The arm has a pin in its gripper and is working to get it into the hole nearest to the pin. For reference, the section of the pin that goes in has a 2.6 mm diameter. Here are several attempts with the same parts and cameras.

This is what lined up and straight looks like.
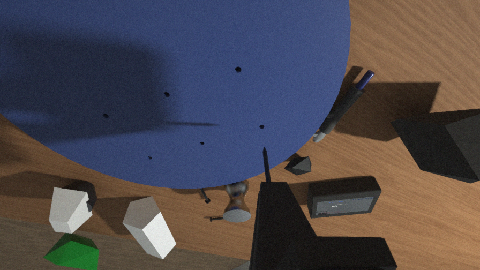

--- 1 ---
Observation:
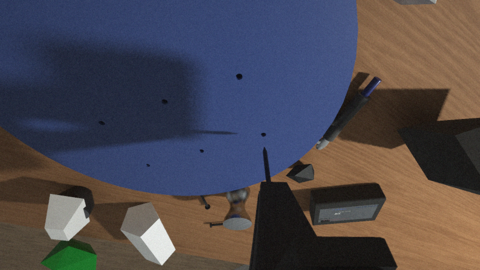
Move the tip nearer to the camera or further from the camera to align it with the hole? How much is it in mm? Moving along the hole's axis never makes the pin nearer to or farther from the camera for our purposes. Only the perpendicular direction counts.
further, 0.1 mm
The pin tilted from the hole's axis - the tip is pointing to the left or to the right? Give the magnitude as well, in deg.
0 deg

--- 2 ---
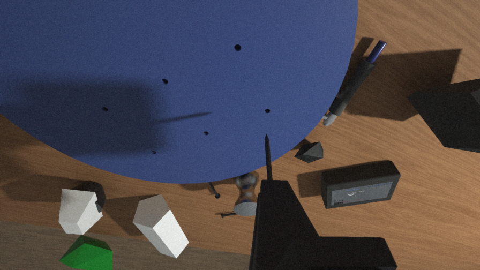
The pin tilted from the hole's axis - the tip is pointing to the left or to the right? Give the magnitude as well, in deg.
right, 5 deg
